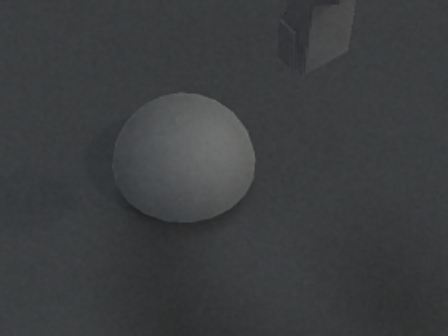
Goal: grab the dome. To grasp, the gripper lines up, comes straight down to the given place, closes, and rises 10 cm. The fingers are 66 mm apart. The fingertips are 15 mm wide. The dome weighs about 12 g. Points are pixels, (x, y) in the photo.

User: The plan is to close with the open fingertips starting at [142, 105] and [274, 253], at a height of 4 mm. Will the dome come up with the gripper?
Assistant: Yes
